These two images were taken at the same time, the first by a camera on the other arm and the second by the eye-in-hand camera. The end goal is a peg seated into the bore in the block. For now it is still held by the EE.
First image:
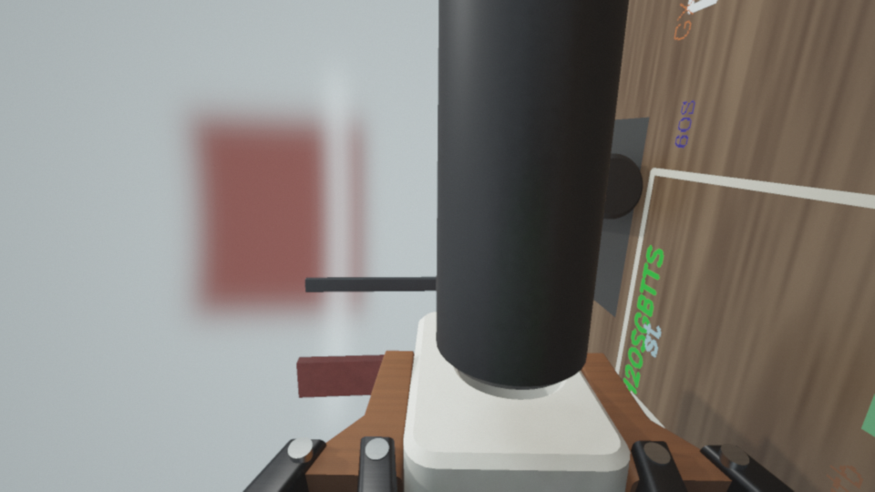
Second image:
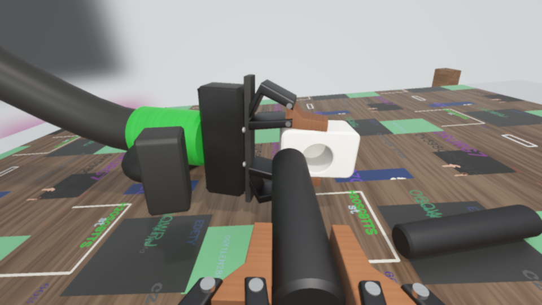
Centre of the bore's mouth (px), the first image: (508, 363)
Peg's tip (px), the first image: (508, 351)
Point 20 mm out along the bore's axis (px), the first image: (512, 292)
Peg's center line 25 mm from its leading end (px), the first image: (516, 216)
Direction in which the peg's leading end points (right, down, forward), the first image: [-0.01, 0.97, 0.25]
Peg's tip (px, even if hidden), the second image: (288, 162)
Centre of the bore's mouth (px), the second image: (317, 159)
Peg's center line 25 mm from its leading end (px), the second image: (291, 179)
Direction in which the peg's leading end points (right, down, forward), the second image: [0.01, -0.40, 0.92]
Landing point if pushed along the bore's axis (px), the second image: (287, 152)
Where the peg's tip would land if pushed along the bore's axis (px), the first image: (503, 438)
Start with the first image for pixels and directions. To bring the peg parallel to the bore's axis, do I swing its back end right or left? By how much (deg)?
0 degrees
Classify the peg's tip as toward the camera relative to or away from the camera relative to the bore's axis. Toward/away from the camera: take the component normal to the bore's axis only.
Toward
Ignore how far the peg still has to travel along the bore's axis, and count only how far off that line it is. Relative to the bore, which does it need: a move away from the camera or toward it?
away
